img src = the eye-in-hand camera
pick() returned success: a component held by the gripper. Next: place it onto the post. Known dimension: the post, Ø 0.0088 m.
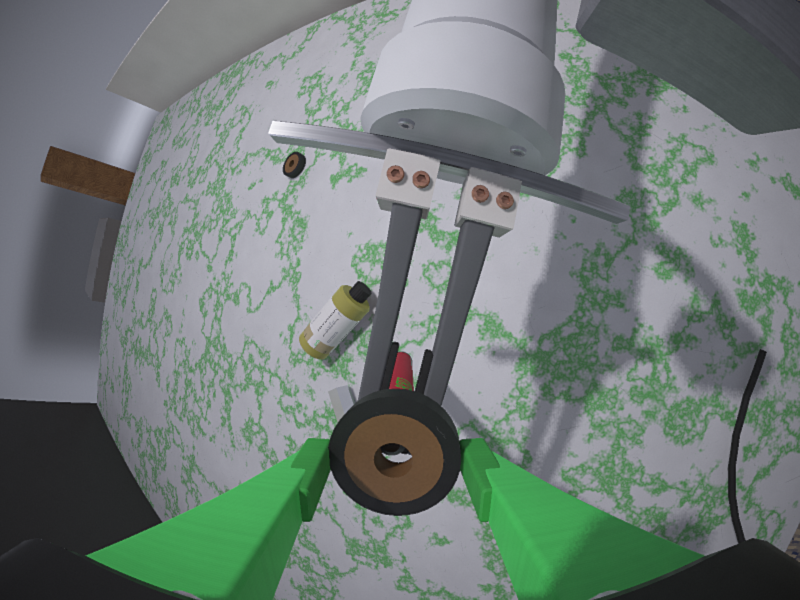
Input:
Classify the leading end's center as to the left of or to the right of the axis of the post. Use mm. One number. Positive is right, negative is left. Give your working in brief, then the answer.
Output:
Leading end at (397,446), post at (391,444)
Gap along the axis ≈ 1.9 mm
Pushed straight on, it lands at (397,443)
Its miss has a component of 6.7 px right
Scale that way ≈ 3.49 px/mm
Offset = 6.7 / 3.49 = 1.9 mm
Answer: +1.9
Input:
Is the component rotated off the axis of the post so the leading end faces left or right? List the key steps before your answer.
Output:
Leading end at (397,446)
10 mm back along its center line: (393,460)
If it were straight, that would be at (396,461)
The difference has a component of 3.5 px left
At about 3.91 px/mm, that's 3.5 / 3.91 = 0.9 mm
Its tail end leans asin(0.9 / 10) = 5° that way, so its leading end points right
Answer: right
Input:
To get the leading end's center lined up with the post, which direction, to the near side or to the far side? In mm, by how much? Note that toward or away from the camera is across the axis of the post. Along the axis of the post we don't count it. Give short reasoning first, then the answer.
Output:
Leading end at (397,446), post at (391,444)
Gap along the axis ≈ 1.9 mm
Pushed straight on, it lands at (397,443)
Its miss has a component of 1.4 px to the near side
Scale that way ≈ 3.14 px/mm
Offset = 1.4 / 3.14 = 0.4 mm
Answer: far side, 0.4 mm
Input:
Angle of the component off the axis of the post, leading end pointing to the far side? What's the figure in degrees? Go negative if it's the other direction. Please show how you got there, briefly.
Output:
If it were straight, the component would be seen about 23° from end-on
It's seen about 23° from end-on
Its tail end leans 23 - 23 = 0°
Answer: 0
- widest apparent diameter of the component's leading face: 122 px
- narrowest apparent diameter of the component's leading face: 109 px
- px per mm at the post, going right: 3.5
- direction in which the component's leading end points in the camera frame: [0.12, 0.01, 0.99]
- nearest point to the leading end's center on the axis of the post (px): (390,447)
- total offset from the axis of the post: 2.0 mm
